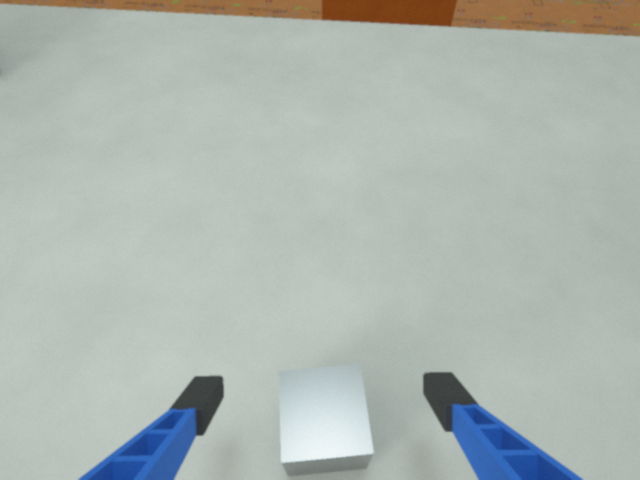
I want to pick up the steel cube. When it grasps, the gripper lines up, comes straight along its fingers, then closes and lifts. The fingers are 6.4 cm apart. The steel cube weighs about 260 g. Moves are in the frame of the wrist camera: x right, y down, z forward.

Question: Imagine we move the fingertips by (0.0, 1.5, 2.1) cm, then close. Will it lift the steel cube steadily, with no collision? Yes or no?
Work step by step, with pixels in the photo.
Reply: Open fingertips: (236, 407) and (408, 404)
Their height above the table: 3.1 cm
Way in: clear.
The fingers overlap it by 0.3 cm from their tips.
Width at the pads: 3.2 cm
Once gripped, the pads press on it about 5° from head-on.
Weight: about 260 g
Center of mass: (323, 421)
The pads can hold that.
Answer: Yes
